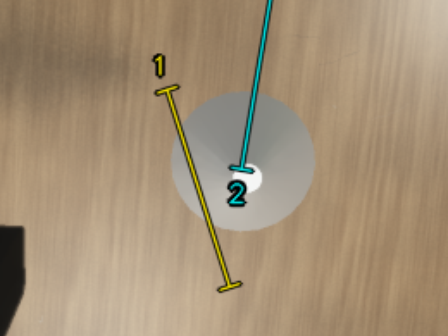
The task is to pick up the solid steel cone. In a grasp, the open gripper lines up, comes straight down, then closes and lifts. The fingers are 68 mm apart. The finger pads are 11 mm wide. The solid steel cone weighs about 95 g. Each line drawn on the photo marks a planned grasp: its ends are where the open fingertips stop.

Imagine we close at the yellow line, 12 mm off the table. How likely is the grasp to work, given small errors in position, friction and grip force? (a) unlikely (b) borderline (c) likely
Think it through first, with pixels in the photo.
Open fingertips: (167, 89) and (229, 286)
Way in: clear.
Between the pads: nothing. They close 1 mm short of it.
Answer: a
